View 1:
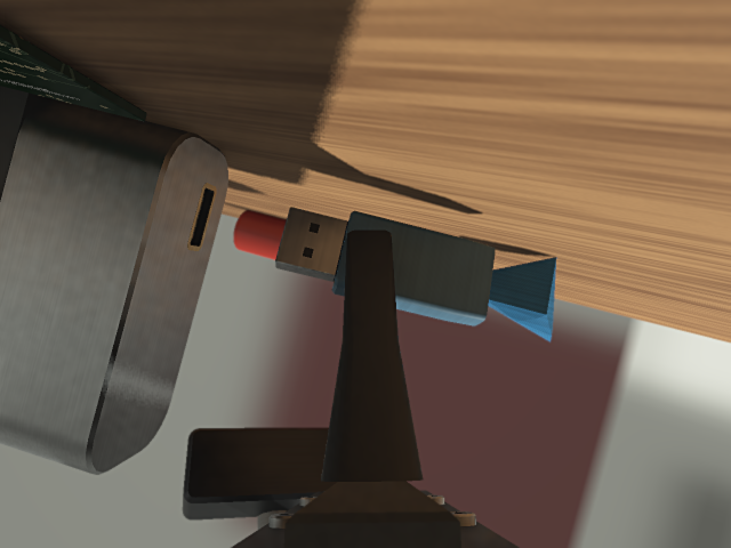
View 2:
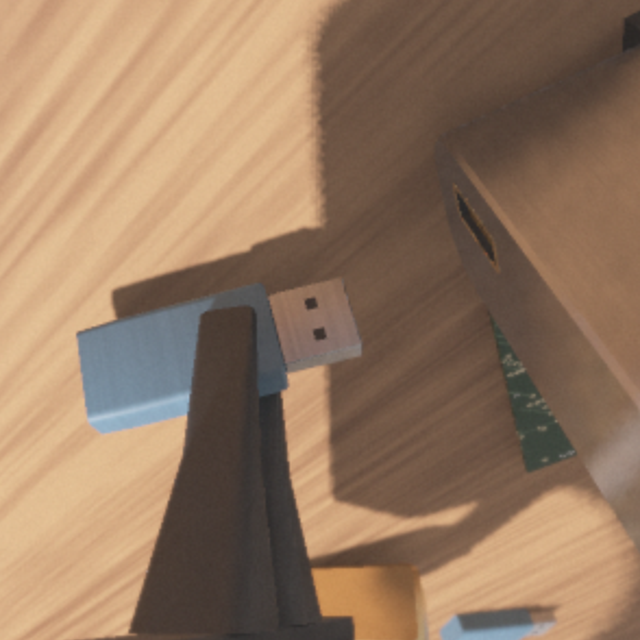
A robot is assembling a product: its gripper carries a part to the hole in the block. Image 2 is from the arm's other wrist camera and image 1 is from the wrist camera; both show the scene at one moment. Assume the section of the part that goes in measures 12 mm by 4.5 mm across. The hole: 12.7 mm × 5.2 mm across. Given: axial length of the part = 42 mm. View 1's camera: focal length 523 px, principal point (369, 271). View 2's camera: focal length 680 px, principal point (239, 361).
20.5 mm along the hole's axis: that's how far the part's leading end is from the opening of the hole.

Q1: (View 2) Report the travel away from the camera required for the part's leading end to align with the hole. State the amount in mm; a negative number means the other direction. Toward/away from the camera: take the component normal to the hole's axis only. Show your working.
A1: View 2: leading end at (352, 315), hole at (475, 226)
View 1: leading end at (282, 237), hole at (202, 217)
Let g be the gap along the axis, d the offset away from view 2's camera, and s the offset downward in view 2
s ≈ 5.0 mm
In view 2 it looks 21.2 mm out along the axis: 0.98 g + 0.2 d = 21.2
In view 1 it looks -0.4 mm across the axis (down is positive): -0.71 d + 0.71 s = -0.4
Solving: g = 20.5 mm, d = 5.6 mm
Answer: -5.6
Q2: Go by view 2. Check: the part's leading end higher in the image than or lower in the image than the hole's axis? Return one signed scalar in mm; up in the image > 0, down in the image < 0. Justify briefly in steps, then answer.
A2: Leading end at (352, 315), hole at (475, 226)
Gap along the axis ≈ 20.5 mm
Pushed straight in, it lands at (481, 262)
Its miss has a component of 34.7 px down in the image
Scale that way ≈ 6.91 px/mm
Offset = 34.7 / 6.91 = 5.0 mm
Answer: -5.0
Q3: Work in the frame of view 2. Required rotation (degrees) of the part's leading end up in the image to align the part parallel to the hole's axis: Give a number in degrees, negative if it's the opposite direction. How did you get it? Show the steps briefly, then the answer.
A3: Leading end at (352, 315)
30 mm back along its center line: (164, 363)
If it were straight, that would be at (178, 387)
The difference has a component of 27.6 px up in the image
At about 6.28 px/mm, that's 27.6 / 6.28 = 4.4 mm
Its back end leans asin(4.4 / 30) = 8° that way, so its leading end points down in the image
Answer: 8
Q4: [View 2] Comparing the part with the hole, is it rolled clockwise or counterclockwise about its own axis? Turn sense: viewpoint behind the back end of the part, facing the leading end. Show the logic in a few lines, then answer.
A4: Across its leading end, its midline runs from (341, 282) to (362, 350)
Matched to the hole, that would run from (342, 290) to (362, 343)
So it's rolled about 19° clockwise
Answer: Clockwise
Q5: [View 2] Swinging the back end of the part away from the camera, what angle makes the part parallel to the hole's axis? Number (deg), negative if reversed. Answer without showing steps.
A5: 7
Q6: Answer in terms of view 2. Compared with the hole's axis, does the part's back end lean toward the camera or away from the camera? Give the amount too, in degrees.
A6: Toward, 7 degrees
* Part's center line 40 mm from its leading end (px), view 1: (473, 284)
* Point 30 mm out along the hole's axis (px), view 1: (334, 253)
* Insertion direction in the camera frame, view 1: [-0.96, -0.26, 0.10]
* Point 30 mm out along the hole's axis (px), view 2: (279, 310)
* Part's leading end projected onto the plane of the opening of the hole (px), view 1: (187, 211)
